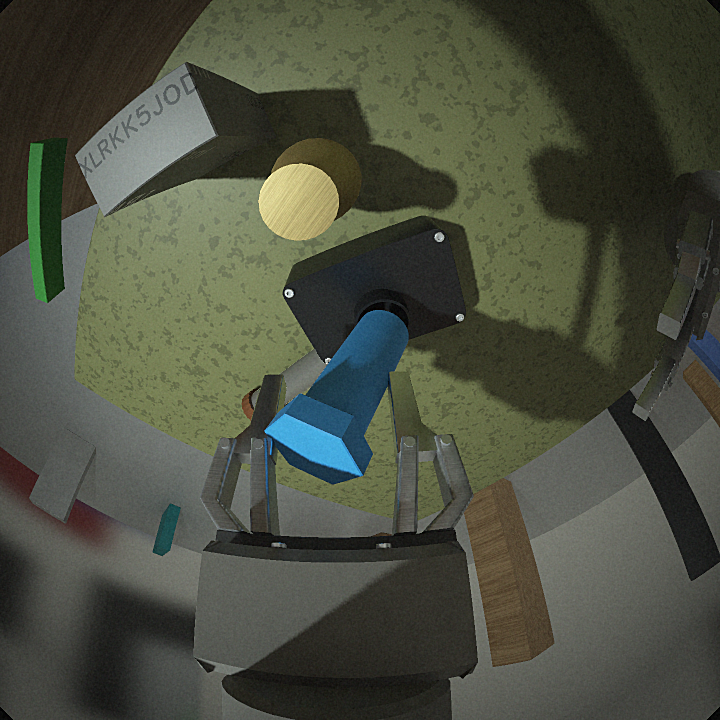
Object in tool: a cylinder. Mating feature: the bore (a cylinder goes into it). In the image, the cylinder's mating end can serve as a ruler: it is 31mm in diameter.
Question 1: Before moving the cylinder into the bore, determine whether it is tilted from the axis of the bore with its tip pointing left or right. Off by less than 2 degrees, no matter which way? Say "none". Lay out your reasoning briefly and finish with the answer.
Tip at [384, 331]
50 mm back along its center line: [351, 386]
If it were straight, that would be at [394, 391]
The difference has a component of 41.8 px left
At about 2.11 px/mm, that's 41.8 / 2.11 = 19.8 mm
Its rear end leans asin(19.8 / 50) = 23° that way, so its tip points right
=> right
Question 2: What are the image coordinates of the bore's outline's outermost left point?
[357, 328]
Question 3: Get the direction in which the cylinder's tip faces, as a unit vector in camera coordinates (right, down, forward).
[0.37, -0.59, 0.72]
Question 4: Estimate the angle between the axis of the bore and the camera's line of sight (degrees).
33 degrees
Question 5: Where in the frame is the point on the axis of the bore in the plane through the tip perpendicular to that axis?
[384, 331]
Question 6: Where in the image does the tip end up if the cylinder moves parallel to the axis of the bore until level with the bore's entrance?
[383, 324]
